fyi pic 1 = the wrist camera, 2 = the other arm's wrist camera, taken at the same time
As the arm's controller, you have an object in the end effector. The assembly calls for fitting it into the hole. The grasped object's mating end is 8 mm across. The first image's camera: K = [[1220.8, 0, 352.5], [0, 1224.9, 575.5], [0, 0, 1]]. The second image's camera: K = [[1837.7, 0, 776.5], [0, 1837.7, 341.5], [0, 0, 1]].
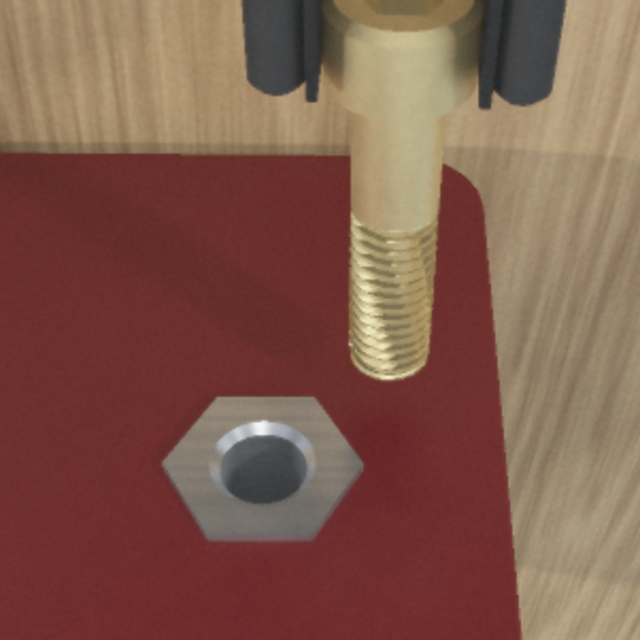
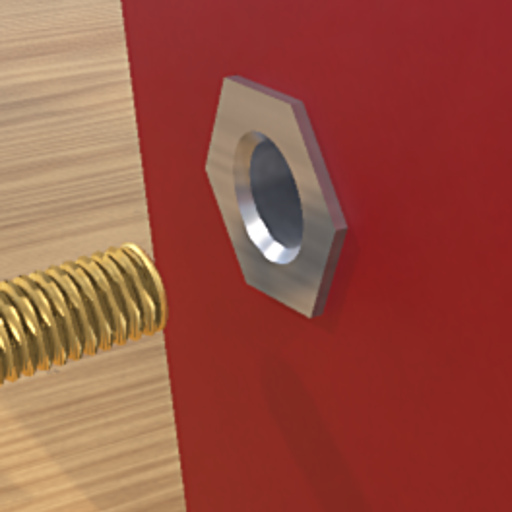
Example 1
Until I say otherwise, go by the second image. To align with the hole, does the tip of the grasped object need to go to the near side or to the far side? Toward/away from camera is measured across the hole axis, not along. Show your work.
The second image: leading end at [146, 286], hole at [267, 197]
The first image: leading end at [388, 354], hole at [262, 462]
Let g be the gap along the axis, d the offset away from the second image's camera, and s the offset downward in the second image
s ≈ 4.5 mm
In the second image it looks 11.2 mm out along the axis: 0.9 g + 0.44 d - 0.01 s = 11.2
In the first image it looks 13.4 mm across the axis (right is positive): 0.96 d - 0.27 s = 13.4
Solving: g = 5.1 mm, d = 15.2 mm
Answer: Near side
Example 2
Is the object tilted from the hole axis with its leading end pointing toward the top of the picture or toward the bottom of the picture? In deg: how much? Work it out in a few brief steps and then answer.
Leading end at [146, 286]
10 mm back along its center line: [28, 324]
If it were straight, that would be at [27, 317]
The difference has a component of 7.3 px toward the bottom of the picture
At about 12.74 px/mm, that's 7.3 / 12.74 = 0.6 mm
Its rear end leans asin(0.6 / 10) = 3° that way, so its leading end points toward the top of the picture
Answer: 3 degrees up
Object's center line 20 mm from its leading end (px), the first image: [395, 181]
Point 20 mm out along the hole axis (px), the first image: [250, 315]
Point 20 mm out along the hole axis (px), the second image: [13, 258]
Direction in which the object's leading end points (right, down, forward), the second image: [0.72, -0.32, 0.62]
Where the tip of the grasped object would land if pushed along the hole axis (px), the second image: [203, 271]
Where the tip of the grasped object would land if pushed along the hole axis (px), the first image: [387, 388]
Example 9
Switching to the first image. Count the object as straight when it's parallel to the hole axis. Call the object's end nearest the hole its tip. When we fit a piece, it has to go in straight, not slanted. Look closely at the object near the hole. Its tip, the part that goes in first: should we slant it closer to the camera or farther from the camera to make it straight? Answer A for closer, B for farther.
B
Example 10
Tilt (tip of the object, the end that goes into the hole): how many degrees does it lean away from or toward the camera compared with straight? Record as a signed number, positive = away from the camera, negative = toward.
-3°
